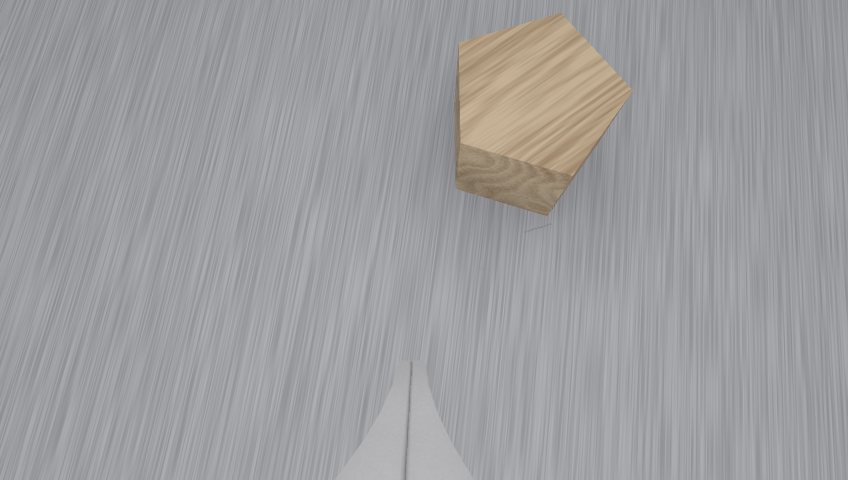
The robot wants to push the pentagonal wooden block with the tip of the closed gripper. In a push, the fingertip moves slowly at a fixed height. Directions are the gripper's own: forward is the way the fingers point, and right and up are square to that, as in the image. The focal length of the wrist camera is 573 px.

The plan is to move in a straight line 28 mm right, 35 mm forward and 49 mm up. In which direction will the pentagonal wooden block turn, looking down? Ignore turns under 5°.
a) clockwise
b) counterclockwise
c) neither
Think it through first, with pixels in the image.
The push goes from [411, 365] to [505, 163].
In the image, it goes mostly up.
The center of mass is at [526, 120].
The push's line passes through the center of mass.
Pushing up, through the center of mass, slides it with almost no turn.
Answer: c
